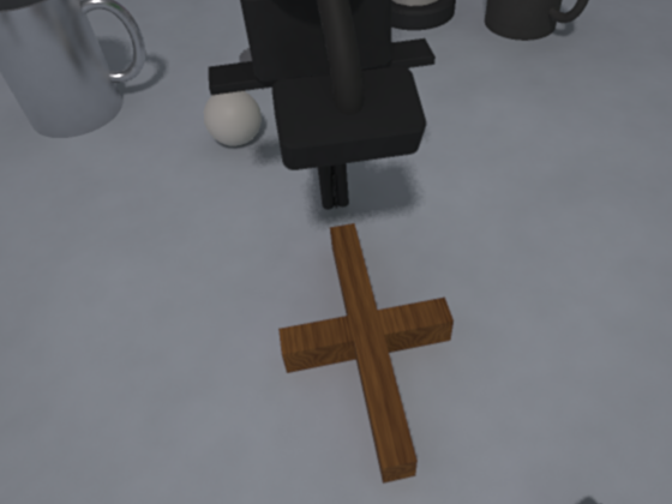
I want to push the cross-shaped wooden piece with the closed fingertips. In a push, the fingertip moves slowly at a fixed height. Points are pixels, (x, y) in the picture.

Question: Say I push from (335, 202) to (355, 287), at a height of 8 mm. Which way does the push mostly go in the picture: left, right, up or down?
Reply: down

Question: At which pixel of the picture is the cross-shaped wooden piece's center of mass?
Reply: (366, 334)

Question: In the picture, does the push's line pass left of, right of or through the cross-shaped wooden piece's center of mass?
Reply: Through it

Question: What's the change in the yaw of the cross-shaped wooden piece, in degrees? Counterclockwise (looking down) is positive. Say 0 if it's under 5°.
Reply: 0
